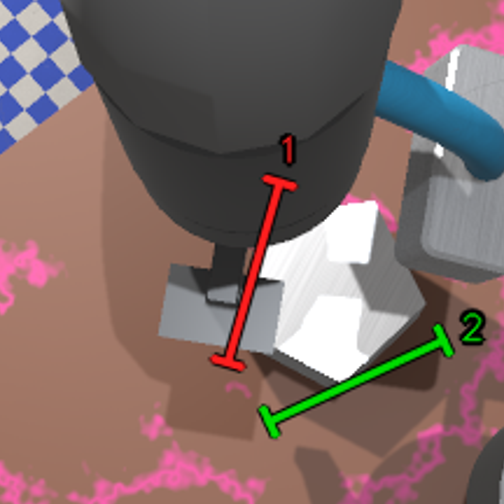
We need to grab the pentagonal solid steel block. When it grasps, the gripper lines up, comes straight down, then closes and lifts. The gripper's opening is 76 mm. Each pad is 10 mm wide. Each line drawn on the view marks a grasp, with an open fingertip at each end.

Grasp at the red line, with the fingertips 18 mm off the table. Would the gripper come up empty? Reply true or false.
true
